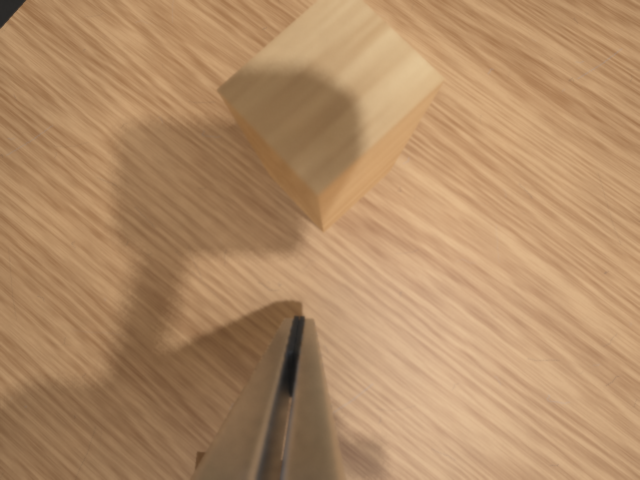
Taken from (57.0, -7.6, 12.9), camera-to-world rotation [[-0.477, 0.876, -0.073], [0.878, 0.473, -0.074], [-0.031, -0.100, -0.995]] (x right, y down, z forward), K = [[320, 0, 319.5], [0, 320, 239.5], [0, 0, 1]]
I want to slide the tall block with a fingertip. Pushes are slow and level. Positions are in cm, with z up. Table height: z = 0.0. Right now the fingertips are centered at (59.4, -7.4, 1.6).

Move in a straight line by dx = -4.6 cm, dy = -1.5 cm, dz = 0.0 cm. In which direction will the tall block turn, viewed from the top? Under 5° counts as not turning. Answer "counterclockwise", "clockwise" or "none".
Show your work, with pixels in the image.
The push goes from (300, 336) to (324, 201).
In the image, it goes mostly up.
The center of mass is at (329, 143). Projected to the push's height, it's at (329, 161).
The push's line passes through the center of mass.
Pushing up, through the center of mass, slides it with almost no turn.
Answer: none

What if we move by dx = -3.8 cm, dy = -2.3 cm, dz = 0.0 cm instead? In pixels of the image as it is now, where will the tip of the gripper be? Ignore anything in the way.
(295, 210)
